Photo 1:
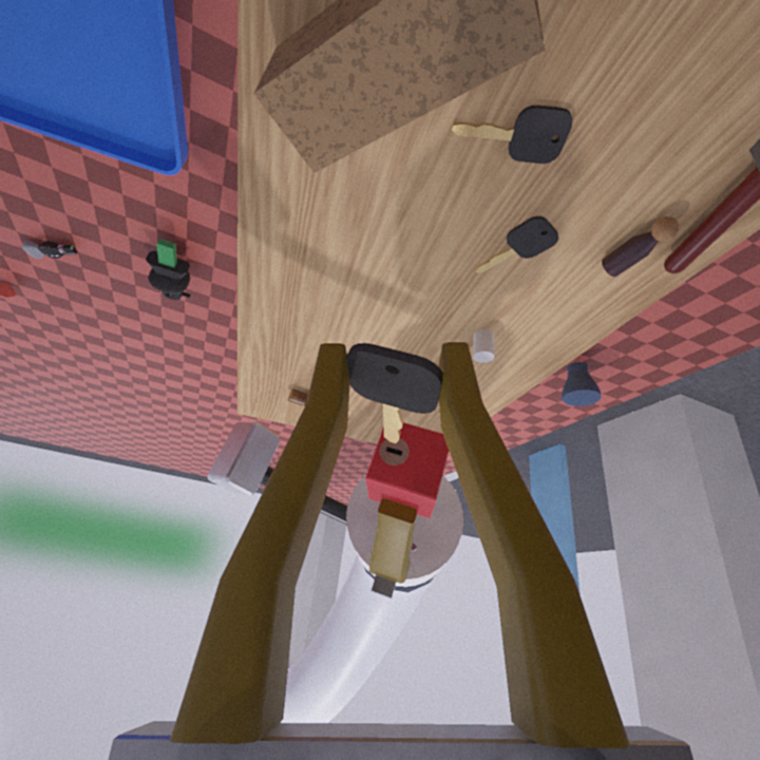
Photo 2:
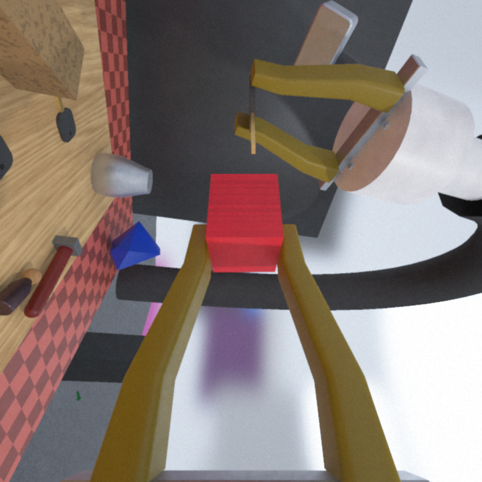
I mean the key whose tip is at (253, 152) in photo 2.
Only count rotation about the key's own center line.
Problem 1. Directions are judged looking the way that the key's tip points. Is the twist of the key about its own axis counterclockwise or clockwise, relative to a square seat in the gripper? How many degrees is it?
18 degrees clockwise
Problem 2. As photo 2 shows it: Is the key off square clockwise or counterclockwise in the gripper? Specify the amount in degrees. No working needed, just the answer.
18 degrees counterclockwise
